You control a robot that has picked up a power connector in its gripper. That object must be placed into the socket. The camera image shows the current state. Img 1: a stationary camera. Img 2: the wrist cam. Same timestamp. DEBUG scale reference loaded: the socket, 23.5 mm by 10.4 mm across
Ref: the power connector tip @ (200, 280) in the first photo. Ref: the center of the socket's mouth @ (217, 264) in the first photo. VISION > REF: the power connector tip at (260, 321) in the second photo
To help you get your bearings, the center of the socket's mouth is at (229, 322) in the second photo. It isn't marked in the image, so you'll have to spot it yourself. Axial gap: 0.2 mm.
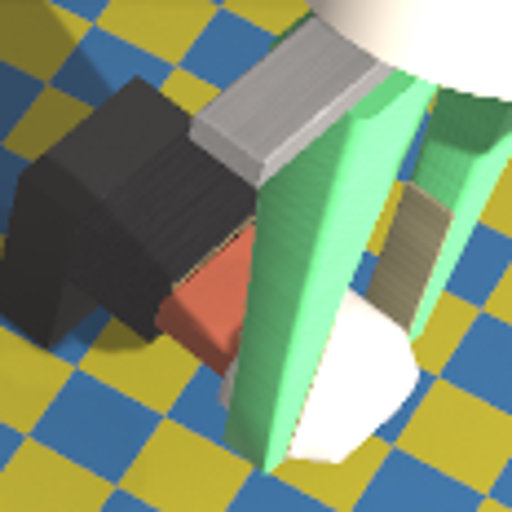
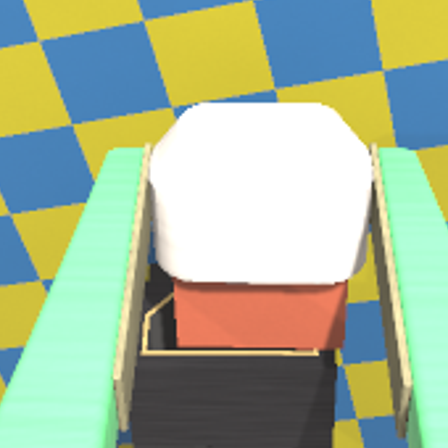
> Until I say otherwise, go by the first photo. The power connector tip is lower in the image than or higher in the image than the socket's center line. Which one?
Lower
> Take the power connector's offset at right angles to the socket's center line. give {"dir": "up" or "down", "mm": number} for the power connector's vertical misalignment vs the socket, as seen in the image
{"dir": "down", "mm": 3.7}
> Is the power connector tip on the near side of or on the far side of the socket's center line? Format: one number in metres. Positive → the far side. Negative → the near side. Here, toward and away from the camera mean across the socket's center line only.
-0.0024
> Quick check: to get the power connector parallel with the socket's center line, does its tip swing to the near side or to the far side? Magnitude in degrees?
0°
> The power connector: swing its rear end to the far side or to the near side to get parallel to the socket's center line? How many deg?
0°
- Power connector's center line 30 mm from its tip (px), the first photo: (348, 394)
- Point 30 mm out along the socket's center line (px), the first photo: (365, 376)
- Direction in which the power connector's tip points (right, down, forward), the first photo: [-0.68, -0.57, 0.46]
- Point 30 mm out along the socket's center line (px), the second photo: (224, 164)
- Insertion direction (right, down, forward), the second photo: [0.06, 0.81, 0.58]
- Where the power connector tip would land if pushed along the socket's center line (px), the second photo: (260, 322)
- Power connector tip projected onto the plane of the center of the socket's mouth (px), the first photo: (199, 279)
